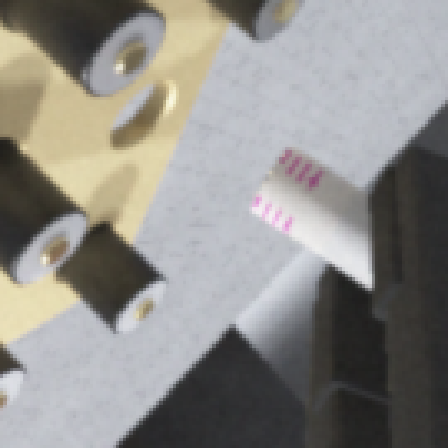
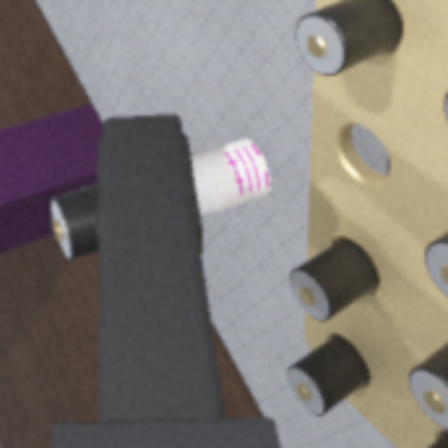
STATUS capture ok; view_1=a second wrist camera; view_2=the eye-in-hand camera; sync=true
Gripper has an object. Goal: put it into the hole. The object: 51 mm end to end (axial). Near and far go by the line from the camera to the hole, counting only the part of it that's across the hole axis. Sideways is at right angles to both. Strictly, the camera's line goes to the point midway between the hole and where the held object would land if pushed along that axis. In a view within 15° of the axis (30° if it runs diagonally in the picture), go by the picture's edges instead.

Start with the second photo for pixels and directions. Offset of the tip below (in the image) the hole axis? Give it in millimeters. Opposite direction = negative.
-9
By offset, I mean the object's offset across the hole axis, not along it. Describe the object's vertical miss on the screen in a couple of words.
Too far up
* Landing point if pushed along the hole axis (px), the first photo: (183, 101)
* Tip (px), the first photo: (271, 176)
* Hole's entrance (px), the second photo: (362, 154)
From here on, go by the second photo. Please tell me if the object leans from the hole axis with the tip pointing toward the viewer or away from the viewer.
Toward
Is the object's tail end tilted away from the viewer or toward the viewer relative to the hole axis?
Away
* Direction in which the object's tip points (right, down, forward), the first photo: [-0.84, -0.51, 0.17]
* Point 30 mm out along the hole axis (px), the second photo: (271, 205)
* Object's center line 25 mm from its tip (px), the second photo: (161, 197)
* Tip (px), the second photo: (255, 167)
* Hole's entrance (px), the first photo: (143, 115)
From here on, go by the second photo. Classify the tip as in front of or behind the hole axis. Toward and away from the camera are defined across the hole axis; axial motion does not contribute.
Behind
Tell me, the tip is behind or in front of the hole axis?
Behind
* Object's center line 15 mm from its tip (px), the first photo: (338, 220)
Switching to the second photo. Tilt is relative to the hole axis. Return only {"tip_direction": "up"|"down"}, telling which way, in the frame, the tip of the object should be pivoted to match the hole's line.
{"tip_direction": "up"}
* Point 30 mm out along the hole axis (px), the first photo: (258, 218)
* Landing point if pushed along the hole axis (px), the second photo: (324, 131)
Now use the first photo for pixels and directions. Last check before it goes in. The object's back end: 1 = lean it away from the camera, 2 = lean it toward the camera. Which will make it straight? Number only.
2
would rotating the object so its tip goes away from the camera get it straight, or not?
yes
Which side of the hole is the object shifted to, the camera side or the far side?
The far side, 10 mm.
